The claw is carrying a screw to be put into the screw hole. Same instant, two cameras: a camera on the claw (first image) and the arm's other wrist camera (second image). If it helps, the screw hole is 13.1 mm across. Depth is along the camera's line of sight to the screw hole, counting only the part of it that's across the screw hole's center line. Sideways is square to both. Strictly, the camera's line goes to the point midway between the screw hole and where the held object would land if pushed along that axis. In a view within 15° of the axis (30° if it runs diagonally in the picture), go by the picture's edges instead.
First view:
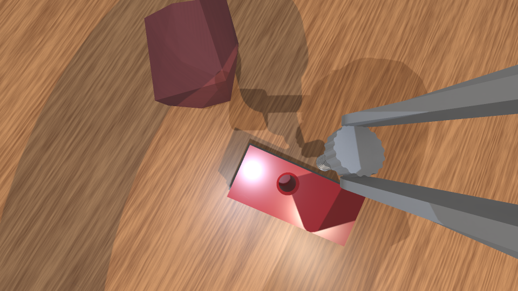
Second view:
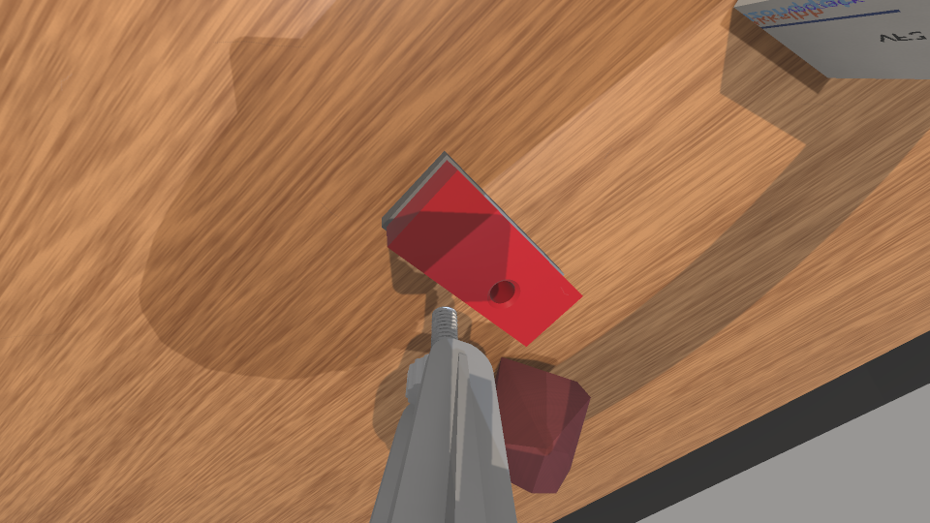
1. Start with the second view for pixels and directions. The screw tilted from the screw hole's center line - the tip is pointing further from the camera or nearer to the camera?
Nearer
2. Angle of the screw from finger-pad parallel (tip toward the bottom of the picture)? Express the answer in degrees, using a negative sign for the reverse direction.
-17
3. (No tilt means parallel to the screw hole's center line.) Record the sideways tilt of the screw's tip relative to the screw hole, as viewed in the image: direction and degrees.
Right, 15°
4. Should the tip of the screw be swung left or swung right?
It should be swung left.
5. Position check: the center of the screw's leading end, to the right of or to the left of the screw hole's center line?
Left
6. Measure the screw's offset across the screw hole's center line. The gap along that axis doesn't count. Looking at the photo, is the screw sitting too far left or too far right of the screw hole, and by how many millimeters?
Too far left, 29.5 mm
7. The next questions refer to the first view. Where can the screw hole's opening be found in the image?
(287,183)
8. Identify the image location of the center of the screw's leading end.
(323,163)
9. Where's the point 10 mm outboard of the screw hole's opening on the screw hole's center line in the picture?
(291,187)
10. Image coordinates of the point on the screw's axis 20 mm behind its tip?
(338,157)
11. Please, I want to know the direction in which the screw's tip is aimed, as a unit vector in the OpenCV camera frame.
[-0.13, 0.29, 0.95]
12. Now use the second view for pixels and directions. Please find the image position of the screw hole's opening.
(504,294)
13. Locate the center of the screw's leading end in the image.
(444,313)
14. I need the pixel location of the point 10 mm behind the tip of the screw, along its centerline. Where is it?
(444,331)
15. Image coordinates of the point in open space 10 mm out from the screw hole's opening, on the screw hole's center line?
(511,306)
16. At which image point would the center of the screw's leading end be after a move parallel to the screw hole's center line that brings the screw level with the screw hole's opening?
(444,311)
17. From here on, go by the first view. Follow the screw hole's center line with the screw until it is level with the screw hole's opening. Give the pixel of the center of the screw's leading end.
(322,162)
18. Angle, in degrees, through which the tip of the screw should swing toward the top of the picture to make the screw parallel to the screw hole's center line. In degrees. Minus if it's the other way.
17
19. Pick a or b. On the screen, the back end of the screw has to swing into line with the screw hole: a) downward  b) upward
a
